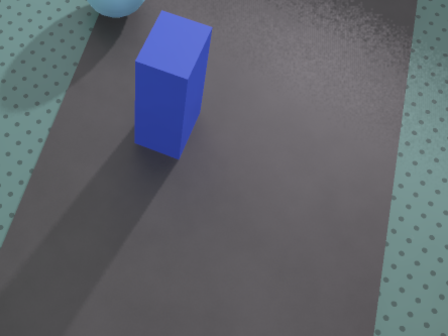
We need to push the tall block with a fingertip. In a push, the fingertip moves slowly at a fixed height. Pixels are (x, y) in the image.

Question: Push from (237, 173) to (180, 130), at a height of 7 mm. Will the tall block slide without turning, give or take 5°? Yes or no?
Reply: Yes

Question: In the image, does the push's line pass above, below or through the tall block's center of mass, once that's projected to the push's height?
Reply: Through it

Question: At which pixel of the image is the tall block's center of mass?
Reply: (170, 89)

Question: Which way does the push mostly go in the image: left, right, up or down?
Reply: left
